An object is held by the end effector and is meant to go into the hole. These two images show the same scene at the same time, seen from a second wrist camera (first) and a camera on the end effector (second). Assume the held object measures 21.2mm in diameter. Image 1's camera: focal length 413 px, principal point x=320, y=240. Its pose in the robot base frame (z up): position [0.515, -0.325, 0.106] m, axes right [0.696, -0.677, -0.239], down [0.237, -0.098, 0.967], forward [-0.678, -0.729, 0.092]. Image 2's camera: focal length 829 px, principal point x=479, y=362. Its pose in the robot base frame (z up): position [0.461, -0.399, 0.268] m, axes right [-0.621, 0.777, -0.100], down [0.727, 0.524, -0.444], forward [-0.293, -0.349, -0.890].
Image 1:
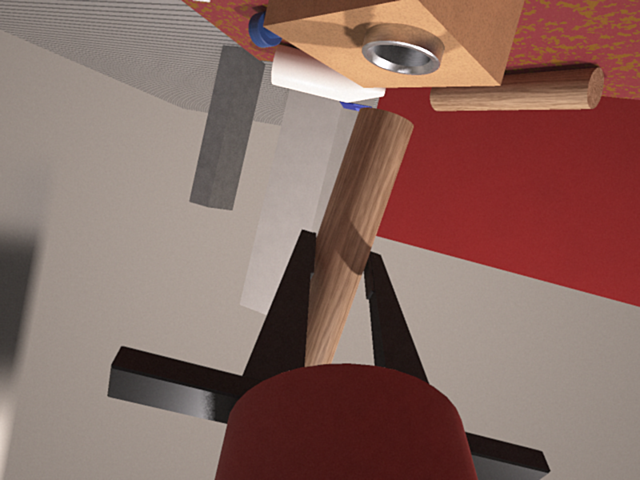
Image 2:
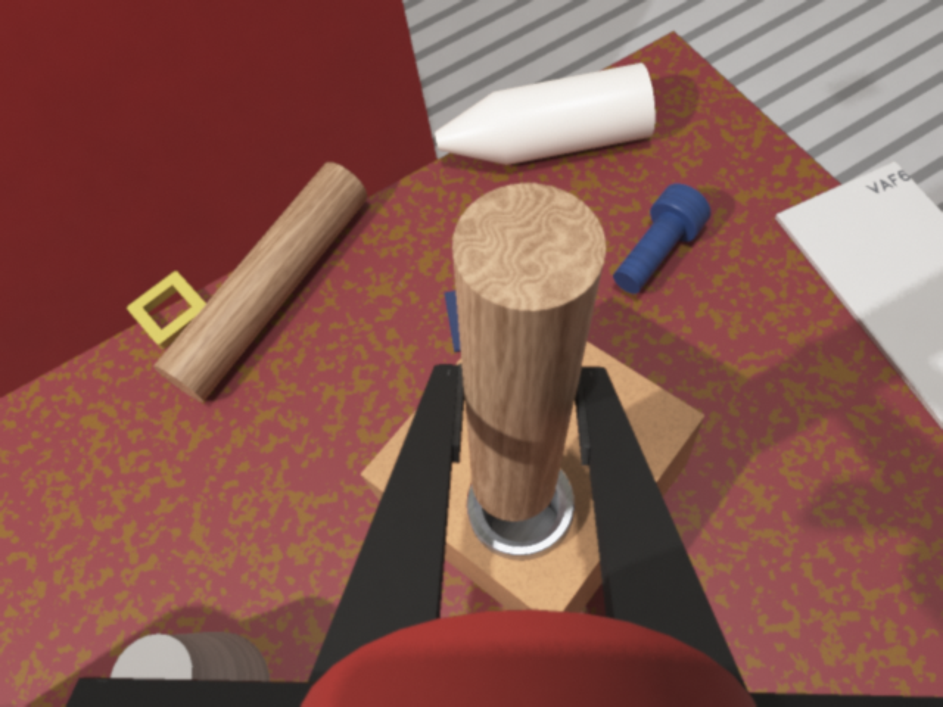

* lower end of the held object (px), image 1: x=386, y=118
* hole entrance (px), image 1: x=399, y=60
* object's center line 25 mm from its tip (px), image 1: x=364, y=182
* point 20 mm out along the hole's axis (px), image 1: x=386, y=113
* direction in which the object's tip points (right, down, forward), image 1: [0.32, -0.94, -0.08]
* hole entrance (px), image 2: x=519, y=501
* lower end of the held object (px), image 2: x=514, y=479
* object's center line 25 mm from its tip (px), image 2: x=516, y=443
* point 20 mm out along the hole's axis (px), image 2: x=515, y=477
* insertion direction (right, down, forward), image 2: [0.10, 0.44, 0.89]
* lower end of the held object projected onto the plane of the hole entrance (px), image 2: x=519, y=505
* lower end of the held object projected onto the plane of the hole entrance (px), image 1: x=401, y=59

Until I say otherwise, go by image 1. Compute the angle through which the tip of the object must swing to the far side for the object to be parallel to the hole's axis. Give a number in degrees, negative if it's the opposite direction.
-1

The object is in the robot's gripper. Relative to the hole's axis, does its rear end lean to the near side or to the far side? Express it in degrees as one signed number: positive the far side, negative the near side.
-1

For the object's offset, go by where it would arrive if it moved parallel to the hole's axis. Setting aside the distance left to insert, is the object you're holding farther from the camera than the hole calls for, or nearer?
Nearer

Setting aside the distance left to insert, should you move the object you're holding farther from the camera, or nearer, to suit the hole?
Farther

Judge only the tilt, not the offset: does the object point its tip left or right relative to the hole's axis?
right

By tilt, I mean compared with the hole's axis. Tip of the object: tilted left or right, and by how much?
Right by 5°
